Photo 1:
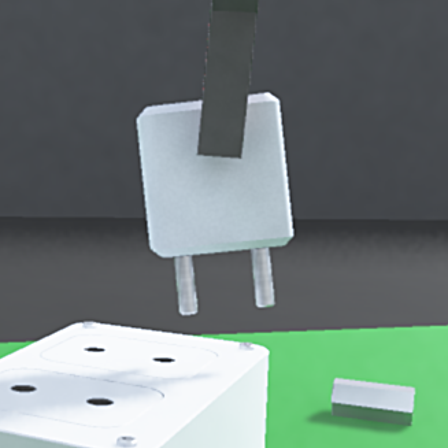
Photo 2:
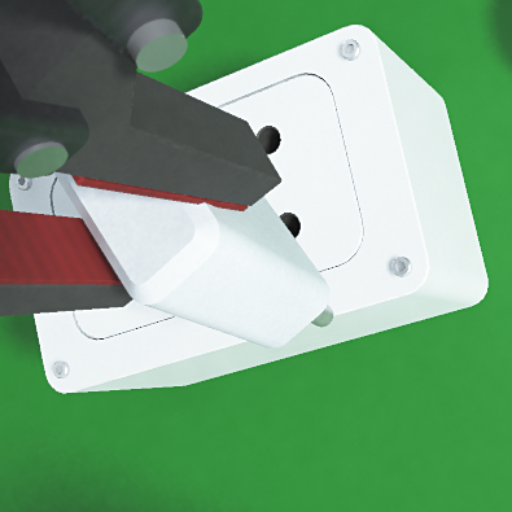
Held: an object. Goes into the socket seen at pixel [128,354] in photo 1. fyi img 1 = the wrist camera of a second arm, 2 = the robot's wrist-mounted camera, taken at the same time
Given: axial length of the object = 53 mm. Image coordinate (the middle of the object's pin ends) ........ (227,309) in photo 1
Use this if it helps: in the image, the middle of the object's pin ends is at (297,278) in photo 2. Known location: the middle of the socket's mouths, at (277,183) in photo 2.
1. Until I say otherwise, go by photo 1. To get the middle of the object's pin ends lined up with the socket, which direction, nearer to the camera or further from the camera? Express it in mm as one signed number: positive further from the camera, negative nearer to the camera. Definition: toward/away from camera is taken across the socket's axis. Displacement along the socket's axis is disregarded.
1.6

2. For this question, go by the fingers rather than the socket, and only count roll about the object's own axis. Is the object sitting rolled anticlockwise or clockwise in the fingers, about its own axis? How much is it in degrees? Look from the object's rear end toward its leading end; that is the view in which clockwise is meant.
anticlockwise, 9°

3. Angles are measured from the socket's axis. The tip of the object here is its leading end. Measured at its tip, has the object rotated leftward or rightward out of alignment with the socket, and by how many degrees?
Rightward, 8°

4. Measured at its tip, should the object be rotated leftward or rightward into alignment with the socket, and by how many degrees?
Leftward, 8°

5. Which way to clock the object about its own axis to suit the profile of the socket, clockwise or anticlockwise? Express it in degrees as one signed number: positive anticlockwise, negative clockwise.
-26

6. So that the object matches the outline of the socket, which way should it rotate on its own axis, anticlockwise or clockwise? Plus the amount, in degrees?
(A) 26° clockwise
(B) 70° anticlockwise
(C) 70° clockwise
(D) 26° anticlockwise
A

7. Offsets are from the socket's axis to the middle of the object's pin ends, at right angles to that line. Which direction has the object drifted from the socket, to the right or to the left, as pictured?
It has drifted to the right.

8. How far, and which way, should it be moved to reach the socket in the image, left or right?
24.2 mm left

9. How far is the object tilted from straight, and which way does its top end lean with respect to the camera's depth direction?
5 degrees, top end away from the camera

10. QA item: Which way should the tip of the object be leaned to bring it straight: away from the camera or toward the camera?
The tip should be leaned 5° away from the camera.
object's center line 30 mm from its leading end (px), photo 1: (214,191)
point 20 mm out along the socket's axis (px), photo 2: (225,163)
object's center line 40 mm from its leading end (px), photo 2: (172,211)
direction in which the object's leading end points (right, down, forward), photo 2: [0.32, 0.17, 0.93]
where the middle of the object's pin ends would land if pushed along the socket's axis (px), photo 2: (328,284)
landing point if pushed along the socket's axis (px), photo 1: (225,362)

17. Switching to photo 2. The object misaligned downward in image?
Yes

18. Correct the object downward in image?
No
